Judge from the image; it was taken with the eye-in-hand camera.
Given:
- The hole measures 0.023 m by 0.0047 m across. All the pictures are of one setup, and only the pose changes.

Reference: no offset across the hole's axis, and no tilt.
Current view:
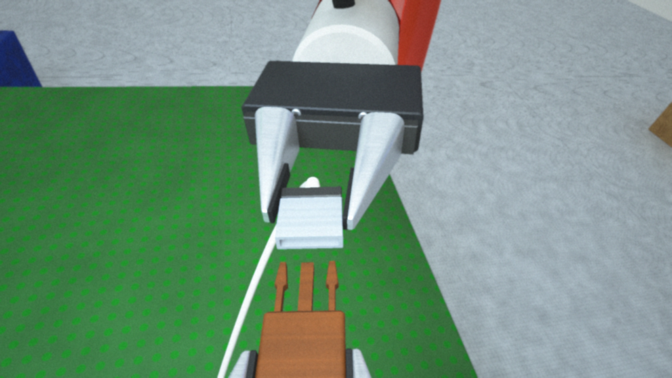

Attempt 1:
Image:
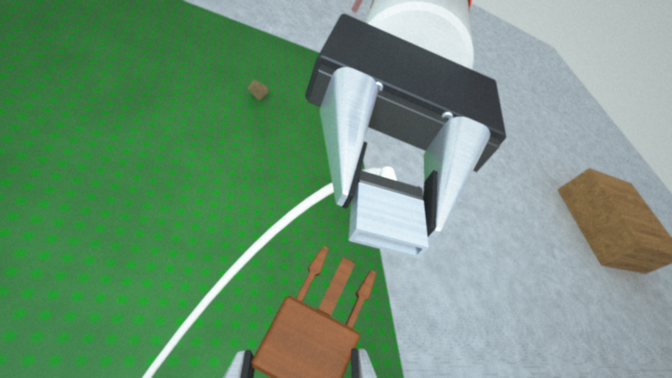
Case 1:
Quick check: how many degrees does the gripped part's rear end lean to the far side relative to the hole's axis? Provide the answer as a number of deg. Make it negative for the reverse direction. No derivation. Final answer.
+14
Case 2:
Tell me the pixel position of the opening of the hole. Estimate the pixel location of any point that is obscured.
(388, 244)
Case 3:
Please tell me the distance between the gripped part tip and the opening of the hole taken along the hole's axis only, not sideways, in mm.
3.8 mm

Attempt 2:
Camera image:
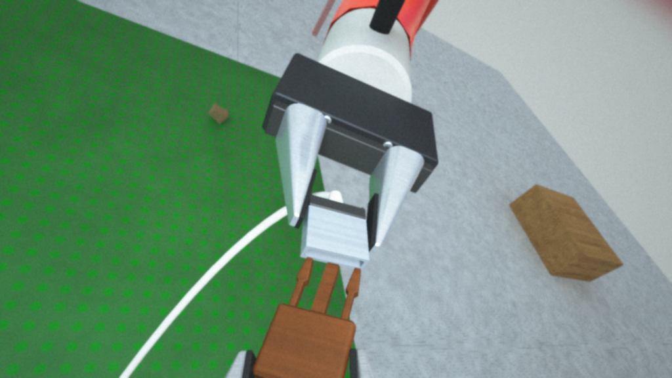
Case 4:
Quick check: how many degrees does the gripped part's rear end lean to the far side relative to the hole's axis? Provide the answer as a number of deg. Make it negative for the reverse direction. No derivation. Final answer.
+2
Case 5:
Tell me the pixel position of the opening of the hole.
(335, 258)
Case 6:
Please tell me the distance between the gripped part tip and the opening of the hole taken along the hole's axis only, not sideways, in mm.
6.4 mm

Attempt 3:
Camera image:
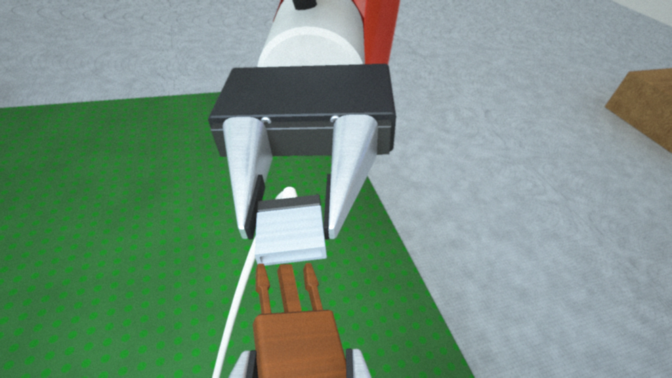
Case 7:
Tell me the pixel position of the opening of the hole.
(291, 256)
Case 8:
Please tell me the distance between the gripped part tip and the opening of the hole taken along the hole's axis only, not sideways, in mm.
4.0 mm

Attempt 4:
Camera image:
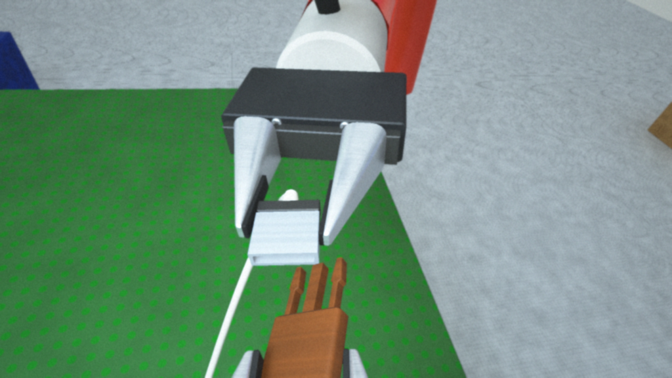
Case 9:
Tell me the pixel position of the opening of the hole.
(283, 259)
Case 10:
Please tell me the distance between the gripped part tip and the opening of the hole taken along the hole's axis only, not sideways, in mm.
3.3 mm

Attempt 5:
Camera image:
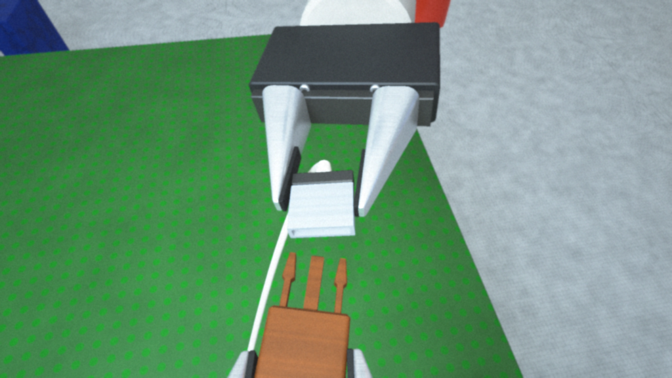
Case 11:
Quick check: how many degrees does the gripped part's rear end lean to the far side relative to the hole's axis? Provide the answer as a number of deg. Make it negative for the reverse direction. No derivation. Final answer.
0
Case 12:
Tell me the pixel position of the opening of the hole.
(321, 231)
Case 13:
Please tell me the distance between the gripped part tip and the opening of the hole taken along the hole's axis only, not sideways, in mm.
13.3 mm

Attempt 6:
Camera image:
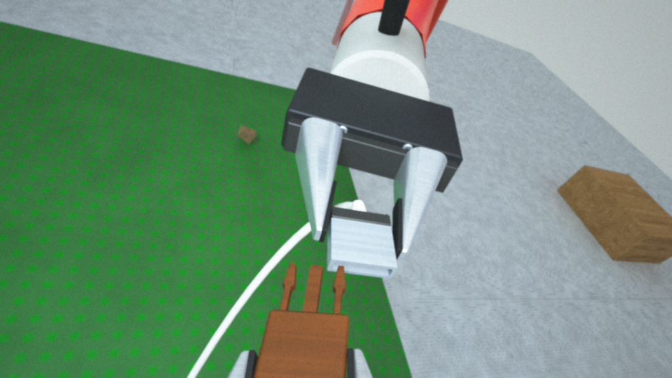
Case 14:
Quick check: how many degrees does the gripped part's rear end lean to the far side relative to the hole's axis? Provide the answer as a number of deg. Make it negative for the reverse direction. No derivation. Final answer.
-2
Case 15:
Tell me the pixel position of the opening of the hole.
(362, 269)
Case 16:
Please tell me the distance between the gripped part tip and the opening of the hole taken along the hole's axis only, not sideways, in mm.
1.5 mm
